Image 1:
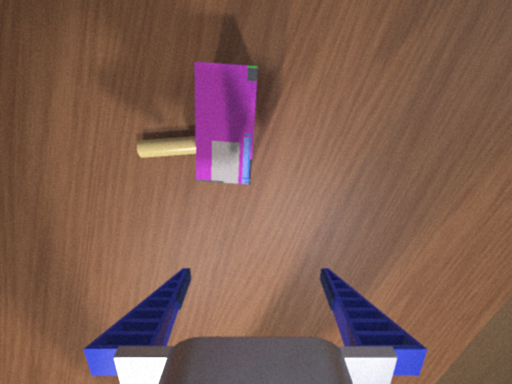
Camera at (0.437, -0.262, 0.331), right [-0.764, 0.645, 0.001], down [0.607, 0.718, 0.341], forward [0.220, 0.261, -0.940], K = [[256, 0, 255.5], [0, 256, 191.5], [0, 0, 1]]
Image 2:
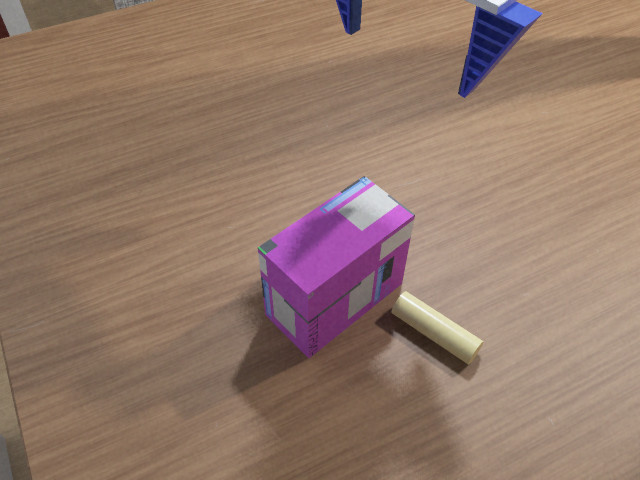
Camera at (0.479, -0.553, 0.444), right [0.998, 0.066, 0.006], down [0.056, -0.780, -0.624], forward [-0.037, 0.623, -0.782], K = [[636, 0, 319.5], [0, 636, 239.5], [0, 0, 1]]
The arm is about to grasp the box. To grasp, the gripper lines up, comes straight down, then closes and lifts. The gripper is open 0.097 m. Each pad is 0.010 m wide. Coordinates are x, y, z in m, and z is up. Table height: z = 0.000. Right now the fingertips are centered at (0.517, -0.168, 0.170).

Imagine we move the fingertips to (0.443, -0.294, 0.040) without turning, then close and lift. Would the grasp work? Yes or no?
Yes

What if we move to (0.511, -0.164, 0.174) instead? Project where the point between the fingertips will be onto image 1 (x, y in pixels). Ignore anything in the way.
(265, 275)

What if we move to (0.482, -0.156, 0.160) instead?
(300, 250)
